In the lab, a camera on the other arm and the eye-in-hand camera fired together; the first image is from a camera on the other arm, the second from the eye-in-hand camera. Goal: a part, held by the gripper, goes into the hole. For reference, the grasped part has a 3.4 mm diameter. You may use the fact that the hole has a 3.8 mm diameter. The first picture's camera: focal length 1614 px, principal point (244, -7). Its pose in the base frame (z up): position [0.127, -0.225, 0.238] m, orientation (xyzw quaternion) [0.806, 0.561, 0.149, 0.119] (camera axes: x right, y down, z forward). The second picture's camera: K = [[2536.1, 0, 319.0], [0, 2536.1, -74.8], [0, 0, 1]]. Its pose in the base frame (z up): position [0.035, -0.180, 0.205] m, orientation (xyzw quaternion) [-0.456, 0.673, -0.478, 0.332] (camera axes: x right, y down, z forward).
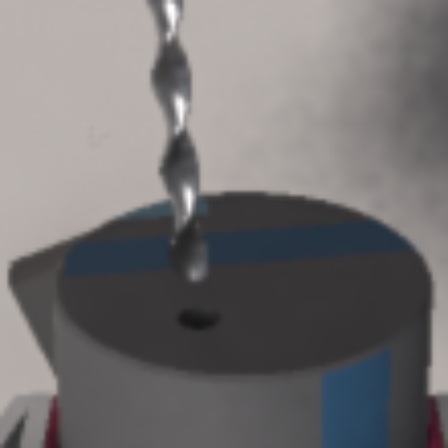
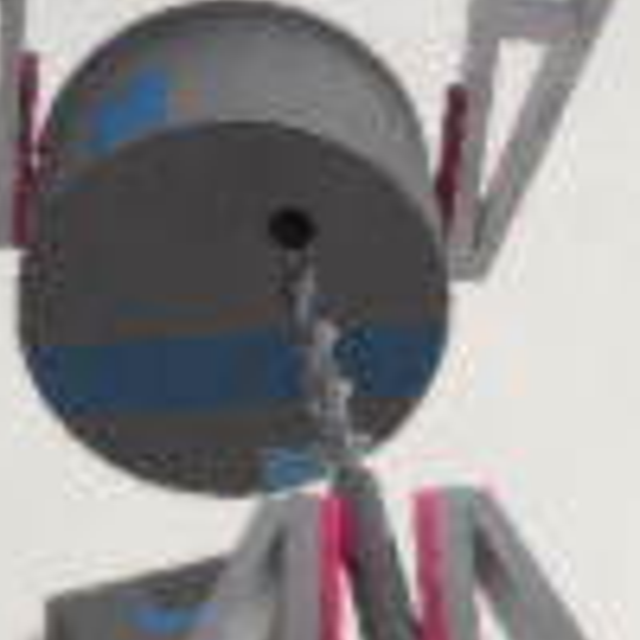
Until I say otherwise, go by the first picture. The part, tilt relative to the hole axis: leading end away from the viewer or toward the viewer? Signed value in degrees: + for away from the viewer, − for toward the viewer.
5
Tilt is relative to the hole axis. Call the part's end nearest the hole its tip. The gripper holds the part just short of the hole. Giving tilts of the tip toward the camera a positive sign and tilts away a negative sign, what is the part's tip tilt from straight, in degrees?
-5°
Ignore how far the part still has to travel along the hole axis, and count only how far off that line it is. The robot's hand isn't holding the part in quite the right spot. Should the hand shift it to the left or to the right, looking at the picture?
It should shift it to the right.
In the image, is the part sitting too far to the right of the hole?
No
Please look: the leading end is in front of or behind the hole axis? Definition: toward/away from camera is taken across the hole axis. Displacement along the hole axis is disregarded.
Behind
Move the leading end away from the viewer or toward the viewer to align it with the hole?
Toward
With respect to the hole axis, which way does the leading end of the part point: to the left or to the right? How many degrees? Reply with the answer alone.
Right, 3°
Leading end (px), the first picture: (189, 272)
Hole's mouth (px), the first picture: (199, 318)
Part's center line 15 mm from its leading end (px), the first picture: (174, 120)
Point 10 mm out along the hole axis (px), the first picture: (197, 213)
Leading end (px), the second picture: (301, 273)
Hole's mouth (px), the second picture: (291, 229)
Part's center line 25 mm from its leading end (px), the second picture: (338, 423)
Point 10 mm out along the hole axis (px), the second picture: (295, 292)
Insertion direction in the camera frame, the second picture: [-0.04, -0.36, 0.93]
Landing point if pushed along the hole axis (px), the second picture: (299, 253)
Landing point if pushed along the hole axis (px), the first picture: (189, 306)
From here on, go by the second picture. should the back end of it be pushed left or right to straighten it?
left
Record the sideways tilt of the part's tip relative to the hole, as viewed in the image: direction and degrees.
Left, 4°
